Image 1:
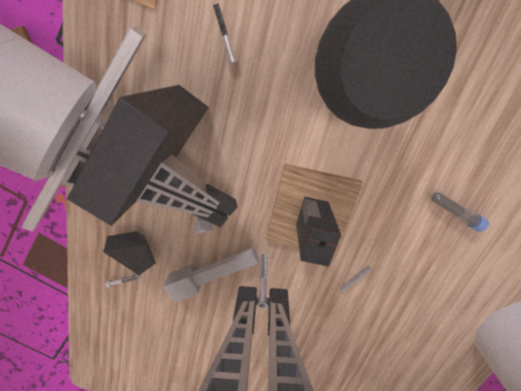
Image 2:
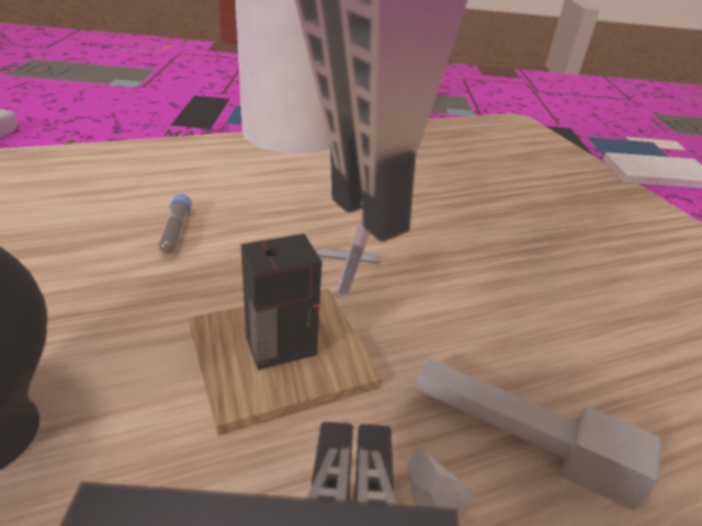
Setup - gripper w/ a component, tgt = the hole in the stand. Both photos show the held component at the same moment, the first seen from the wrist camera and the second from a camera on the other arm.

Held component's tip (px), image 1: (264, 255)
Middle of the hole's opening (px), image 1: (322, 244)
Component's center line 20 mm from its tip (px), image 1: (263, 286)
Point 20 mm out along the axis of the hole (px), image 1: (328, 266)
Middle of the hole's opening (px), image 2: (271, 252)
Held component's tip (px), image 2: (342, 292)
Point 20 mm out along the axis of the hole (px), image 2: (271, 200)
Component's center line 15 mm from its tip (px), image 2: (357, 247)
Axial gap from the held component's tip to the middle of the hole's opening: 5.1 mm
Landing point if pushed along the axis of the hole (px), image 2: (340, 305)
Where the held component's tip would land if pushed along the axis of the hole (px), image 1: (264, 250)

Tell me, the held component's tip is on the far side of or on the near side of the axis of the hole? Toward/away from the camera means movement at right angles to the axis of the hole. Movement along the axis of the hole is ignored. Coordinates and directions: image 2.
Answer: Near side

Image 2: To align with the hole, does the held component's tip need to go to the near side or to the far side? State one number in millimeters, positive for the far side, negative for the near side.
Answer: 25.4

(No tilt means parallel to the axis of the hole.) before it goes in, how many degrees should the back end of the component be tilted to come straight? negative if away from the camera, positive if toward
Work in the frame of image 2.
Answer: +9°

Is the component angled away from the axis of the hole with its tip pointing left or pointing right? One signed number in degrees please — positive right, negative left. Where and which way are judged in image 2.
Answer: -13

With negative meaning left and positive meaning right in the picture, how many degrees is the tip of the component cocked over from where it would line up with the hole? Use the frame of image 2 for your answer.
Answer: -13°

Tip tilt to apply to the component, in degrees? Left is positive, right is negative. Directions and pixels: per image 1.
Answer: +2°
